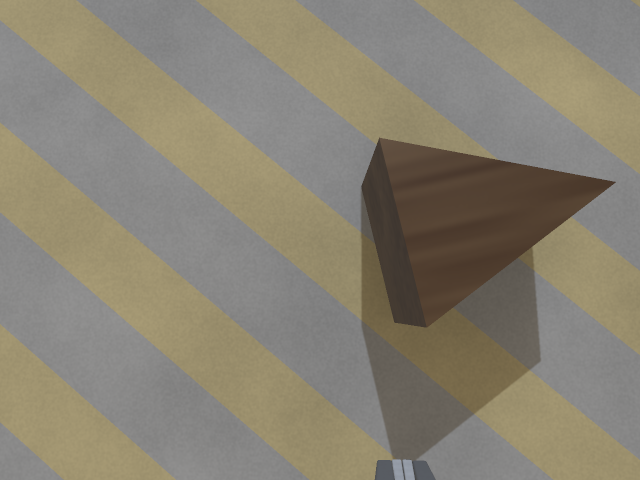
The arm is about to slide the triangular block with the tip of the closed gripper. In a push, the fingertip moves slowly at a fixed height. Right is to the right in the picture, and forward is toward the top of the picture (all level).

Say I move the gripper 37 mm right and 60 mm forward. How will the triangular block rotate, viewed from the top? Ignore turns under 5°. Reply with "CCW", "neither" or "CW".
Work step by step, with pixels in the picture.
The push goes from [399, 473] to [555, 197].
In the picture, it goes mostly up.
The center of mass is at [447, 230]. Projected to the push's height, it's at [439, 235].
The push's line passes right of the center of mass.
Pushing up, right of the center of mass, turns it counterclockwise.
Answer: CCW

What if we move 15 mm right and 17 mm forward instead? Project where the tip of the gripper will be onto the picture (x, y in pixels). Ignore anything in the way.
[464, 390]
